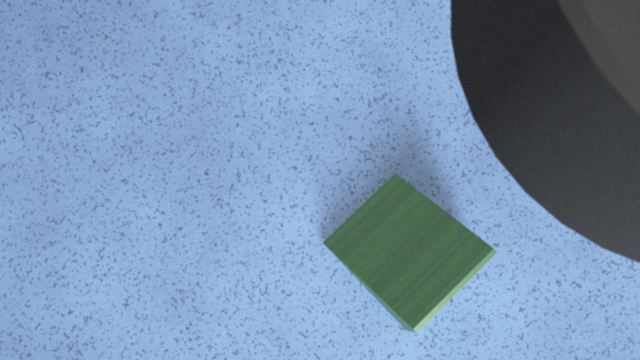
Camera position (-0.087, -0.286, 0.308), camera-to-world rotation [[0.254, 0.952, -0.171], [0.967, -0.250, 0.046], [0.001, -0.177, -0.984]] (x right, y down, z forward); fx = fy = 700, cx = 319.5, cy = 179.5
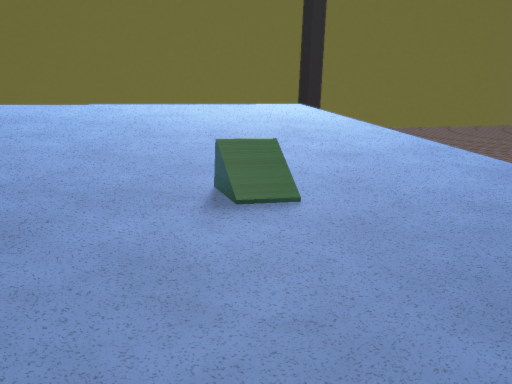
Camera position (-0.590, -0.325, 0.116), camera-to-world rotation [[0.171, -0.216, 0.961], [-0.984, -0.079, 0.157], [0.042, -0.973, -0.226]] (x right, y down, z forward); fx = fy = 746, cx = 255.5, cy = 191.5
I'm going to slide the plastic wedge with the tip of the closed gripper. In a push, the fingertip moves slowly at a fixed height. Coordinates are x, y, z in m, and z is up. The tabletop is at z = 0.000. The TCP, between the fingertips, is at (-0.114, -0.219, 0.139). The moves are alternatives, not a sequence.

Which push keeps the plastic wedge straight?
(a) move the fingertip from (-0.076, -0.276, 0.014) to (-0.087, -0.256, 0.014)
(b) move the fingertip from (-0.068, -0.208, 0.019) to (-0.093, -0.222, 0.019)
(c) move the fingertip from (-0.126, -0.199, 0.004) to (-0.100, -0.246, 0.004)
(a)

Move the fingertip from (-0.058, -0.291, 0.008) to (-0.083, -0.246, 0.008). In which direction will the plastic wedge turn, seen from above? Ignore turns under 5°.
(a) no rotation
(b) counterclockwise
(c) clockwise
b

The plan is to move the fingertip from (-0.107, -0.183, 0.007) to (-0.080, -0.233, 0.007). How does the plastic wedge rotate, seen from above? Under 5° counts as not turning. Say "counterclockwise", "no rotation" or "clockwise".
clockwise

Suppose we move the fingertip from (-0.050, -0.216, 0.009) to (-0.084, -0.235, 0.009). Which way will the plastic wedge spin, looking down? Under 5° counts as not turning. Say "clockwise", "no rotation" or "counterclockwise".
no rotation
